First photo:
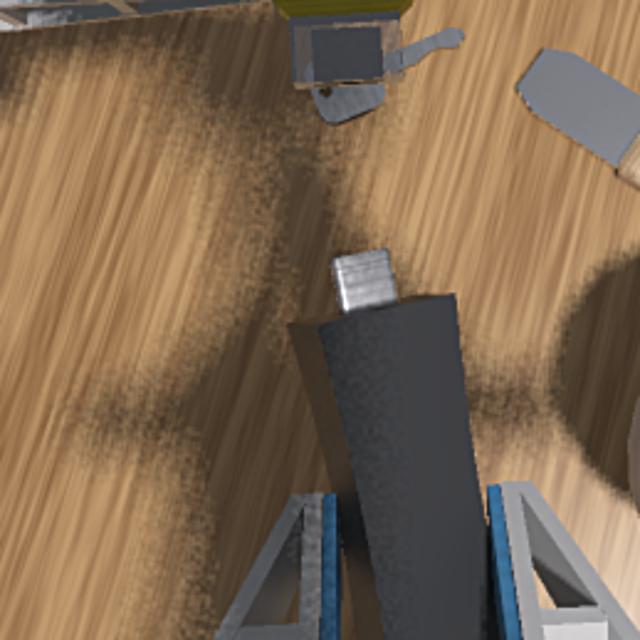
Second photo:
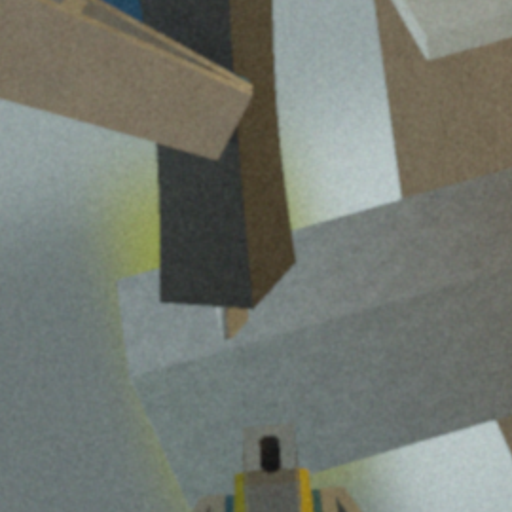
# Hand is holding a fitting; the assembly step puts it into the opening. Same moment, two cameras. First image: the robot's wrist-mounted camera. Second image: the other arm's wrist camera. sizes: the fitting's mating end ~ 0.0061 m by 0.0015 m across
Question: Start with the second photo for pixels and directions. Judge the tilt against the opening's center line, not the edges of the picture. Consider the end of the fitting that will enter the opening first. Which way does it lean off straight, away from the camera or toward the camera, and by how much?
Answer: Toward the camera, 8°
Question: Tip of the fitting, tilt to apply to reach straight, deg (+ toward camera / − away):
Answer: -8°
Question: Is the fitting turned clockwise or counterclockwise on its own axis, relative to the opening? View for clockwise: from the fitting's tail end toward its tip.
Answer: clockwise
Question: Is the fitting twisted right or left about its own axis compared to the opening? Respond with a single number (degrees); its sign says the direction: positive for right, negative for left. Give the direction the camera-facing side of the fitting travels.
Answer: -21
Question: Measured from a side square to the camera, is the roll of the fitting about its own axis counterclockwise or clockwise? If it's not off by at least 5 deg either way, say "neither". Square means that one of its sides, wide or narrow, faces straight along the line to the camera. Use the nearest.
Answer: clockwise
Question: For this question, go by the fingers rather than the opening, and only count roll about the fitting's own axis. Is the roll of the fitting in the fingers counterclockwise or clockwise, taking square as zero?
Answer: clockwise
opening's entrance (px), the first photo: (349, 83)
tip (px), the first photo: (358, 253)
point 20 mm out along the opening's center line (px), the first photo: (360, 285)
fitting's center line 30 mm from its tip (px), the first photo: (419, 563)
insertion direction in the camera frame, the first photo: [-0.06, -1.00, 0.05]
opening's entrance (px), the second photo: (270, 453)
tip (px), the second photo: (234, 328)
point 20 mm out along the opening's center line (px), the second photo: (260, 300)
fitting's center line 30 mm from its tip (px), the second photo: (213, 49)
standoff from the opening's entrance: 0.017 m
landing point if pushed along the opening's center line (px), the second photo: (243, 454)
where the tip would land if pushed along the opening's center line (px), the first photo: (348, 80)
